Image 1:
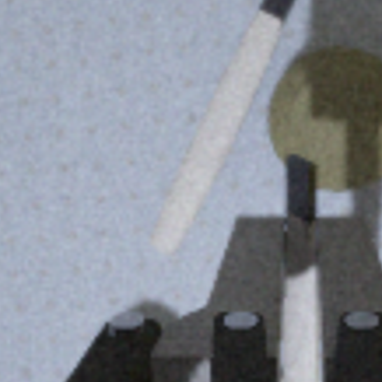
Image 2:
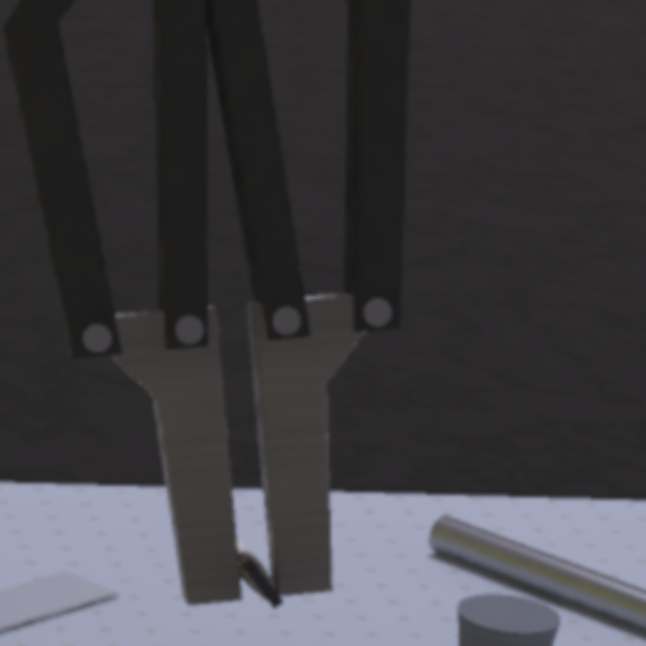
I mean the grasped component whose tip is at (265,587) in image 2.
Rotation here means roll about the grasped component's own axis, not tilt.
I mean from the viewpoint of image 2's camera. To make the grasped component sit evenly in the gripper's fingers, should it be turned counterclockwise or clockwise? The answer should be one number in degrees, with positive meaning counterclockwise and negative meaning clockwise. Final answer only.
-31

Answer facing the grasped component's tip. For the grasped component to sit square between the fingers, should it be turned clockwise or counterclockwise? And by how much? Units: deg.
clockwise, 31 degrees
